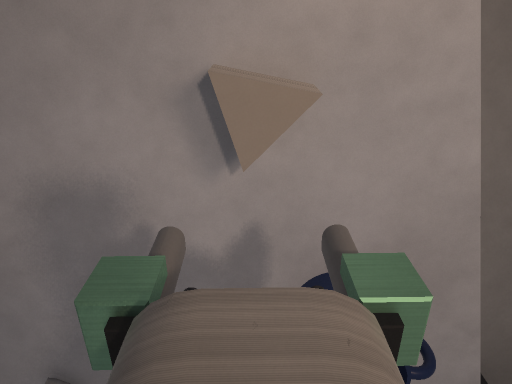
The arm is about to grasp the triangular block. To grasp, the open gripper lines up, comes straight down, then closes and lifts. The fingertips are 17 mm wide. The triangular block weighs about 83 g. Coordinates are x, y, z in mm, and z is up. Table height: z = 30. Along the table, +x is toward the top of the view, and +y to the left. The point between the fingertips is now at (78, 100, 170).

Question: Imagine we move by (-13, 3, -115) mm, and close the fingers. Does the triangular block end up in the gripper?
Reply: No

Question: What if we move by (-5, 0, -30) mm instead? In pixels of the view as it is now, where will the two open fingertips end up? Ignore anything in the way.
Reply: (196, 219) and (310, 217)

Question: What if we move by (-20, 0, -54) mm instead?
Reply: (203, 221) and (303, 220)
